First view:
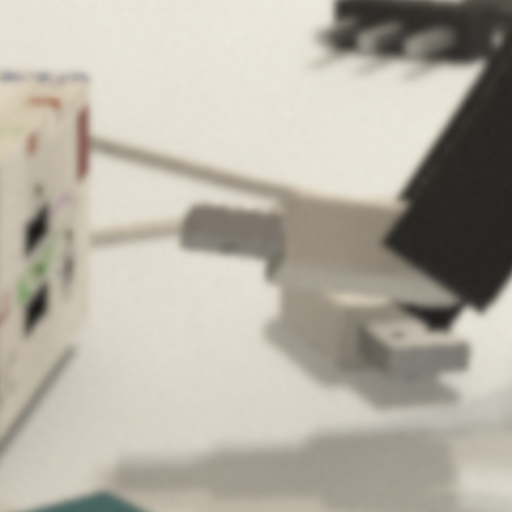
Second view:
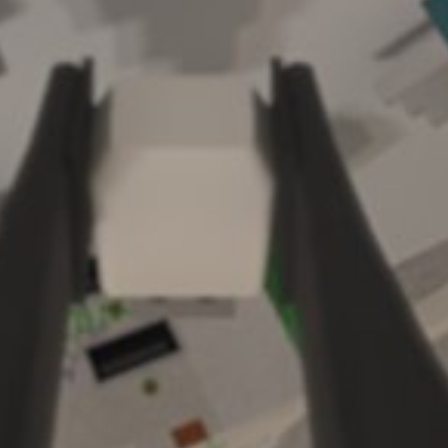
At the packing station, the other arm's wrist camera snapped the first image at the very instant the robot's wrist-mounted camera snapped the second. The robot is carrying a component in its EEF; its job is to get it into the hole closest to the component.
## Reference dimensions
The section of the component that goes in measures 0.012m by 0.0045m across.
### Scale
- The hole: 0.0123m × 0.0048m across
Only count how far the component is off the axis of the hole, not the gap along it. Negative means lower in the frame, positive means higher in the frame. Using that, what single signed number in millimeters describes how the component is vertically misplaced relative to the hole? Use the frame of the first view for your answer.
+1.8 mm

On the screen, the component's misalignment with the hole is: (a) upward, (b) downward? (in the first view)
(a) upward

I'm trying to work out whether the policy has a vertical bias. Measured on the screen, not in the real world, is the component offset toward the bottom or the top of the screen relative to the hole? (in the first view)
Top

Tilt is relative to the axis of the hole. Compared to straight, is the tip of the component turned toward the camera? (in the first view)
Yes

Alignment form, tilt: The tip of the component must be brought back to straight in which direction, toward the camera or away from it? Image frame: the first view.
The tip must be brought back 16° away from the camera.

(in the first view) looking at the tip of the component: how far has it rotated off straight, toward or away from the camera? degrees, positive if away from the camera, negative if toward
-16°

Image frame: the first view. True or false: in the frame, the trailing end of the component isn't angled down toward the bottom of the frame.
False

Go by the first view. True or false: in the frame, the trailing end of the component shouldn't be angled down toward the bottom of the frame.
True
